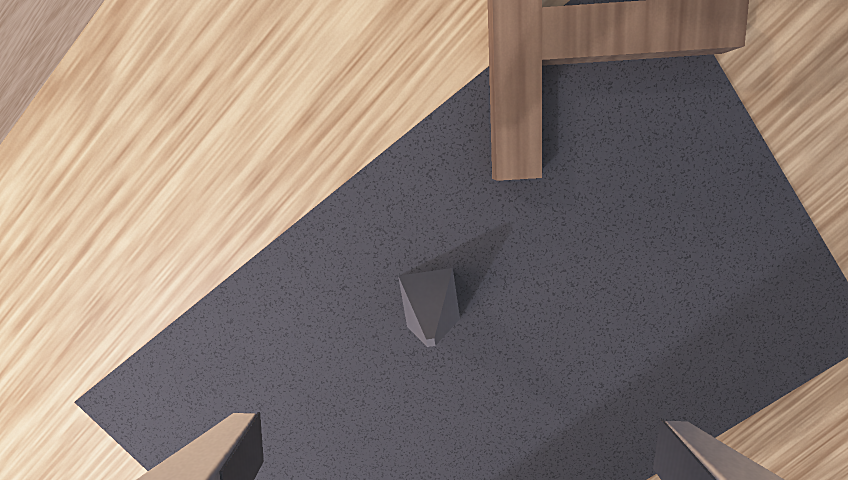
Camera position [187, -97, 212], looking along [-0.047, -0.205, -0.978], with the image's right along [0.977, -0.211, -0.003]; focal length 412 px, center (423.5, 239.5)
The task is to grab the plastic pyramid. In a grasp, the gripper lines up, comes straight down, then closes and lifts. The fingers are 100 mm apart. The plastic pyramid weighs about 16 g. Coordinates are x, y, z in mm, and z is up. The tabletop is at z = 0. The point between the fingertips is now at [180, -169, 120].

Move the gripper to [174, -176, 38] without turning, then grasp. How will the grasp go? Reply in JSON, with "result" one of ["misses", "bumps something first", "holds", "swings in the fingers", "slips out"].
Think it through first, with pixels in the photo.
Open fingertips: [323, 330] and [544, 334]
Their height above the table: 38 mm
Way in: clear.
The fingers overlap it by 15 mm from their tips.
Width at the pads: 12 mm
Once gripped, the pads press on it about 15° from head-on.
Weight: about 16 g
Center of mass: [429, 308], 0 mm horizontally from the middle of where it's gripped
The pads can hold that.
Answer: {"result": "holds"}
